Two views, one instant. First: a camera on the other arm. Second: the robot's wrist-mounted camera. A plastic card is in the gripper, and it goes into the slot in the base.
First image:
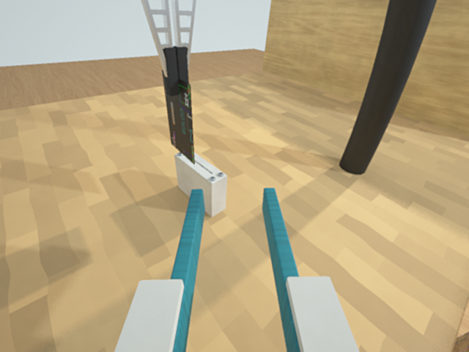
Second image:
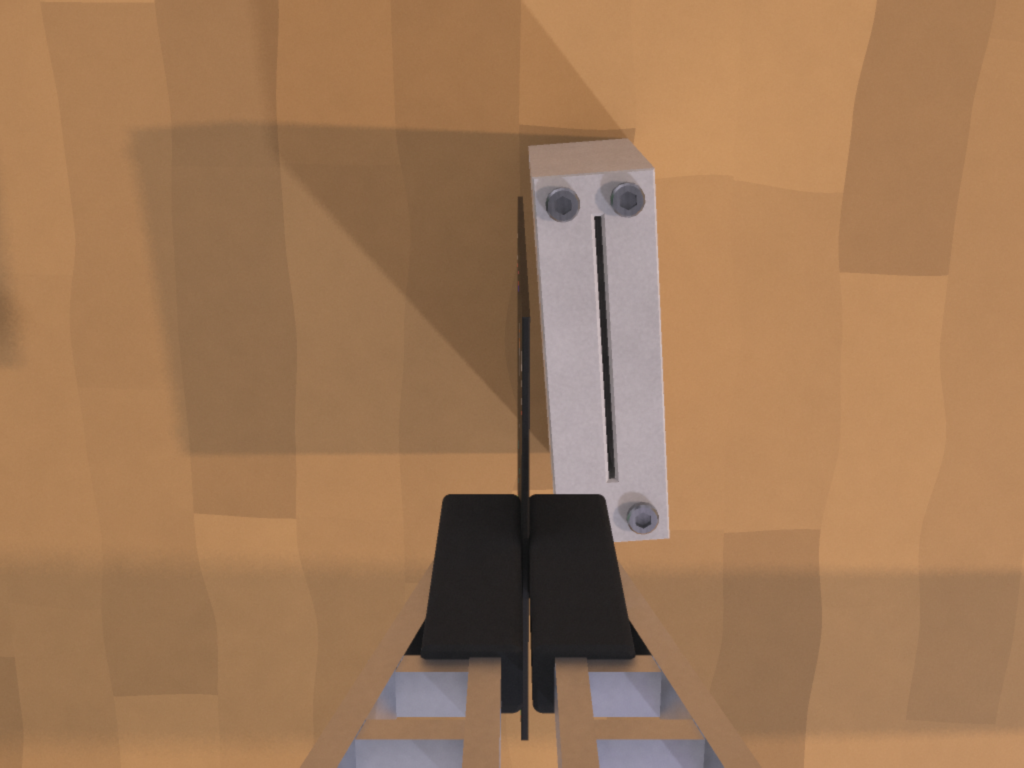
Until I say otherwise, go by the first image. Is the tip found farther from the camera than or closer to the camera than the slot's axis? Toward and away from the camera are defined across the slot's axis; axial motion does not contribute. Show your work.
The first image: tip at (182, 153), slot at (198, 163)
The second image: tip at (519, 342), slot at (605, 352)
Let g be the gap along the axis, d the offset away from the first image's camera, and s the offset to the right in the first image
s ≈ -18.1 mm
In the first image it looks 11.8 mm out along the axis: 0.82 g + 0.57 d + 0.02 s = 11.8
In the second image it looks -5.9 mm out along the axis: 0.28 g - 0.68 d + 0.67 s = -5.9
Solving: g = 16.5 mm, d = -2.4 mm
Final answer: closer

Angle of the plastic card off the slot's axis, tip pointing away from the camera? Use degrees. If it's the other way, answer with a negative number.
0

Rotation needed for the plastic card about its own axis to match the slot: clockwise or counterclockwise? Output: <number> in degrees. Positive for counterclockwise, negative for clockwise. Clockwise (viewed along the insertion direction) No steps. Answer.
+4

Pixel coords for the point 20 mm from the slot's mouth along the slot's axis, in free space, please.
(197, 149)

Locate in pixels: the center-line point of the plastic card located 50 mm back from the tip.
(178, 113)

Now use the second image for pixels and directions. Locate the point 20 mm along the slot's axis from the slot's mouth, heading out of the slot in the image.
(613, 381)

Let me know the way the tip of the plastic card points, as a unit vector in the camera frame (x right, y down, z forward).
[0.00, -0.30, 0.95]

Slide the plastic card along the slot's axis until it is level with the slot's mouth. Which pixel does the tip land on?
(519, 320)

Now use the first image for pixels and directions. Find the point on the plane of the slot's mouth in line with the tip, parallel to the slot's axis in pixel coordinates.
(183, 165)

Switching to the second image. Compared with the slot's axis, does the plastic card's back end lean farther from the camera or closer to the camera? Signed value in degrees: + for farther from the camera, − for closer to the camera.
0
